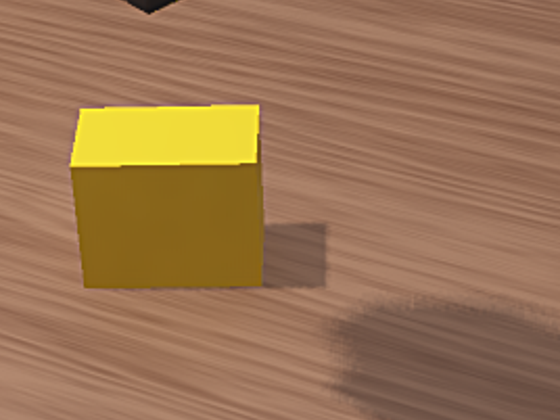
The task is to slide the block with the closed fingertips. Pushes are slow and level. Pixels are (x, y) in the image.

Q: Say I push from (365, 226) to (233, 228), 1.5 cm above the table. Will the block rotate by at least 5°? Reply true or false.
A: false
